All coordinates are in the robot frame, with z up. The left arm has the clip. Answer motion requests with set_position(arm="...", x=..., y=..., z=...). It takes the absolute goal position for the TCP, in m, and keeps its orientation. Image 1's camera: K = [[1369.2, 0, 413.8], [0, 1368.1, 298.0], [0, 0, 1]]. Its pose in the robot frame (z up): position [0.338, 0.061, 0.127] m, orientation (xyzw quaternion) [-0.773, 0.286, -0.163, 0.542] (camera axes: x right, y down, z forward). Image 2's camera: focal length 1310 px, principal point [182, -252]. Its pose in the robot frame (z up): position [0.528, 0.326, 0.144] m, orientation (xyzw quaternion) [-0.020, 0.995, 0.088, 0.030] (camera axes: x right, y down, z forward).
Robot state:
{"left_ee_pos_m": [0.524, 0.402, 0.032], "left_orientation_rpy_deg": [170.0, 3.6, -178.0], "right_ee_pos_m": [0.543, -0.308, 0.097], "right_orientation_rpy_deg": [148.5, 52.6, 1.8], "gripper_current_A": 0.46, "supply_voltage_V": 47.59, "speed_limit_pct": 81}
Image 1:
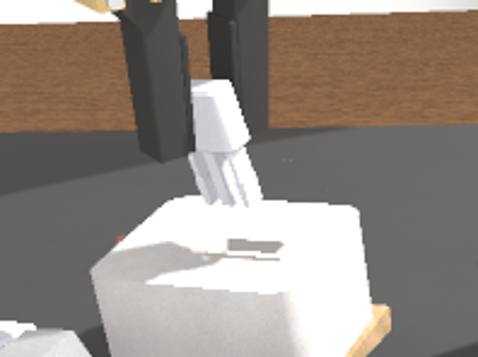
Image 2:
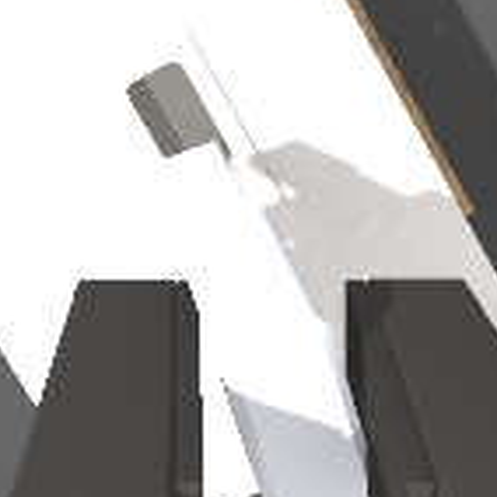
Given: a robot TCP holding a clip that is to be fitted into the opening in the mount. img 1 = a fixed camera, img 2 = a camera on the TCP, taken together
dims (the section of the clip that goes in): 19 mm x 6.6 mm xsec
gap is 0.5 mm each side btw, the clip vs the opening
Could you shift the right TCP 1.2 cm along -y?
set_position(arm="right", x=0.543, y=-0.320, z=0.097)

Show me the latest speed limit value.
81%
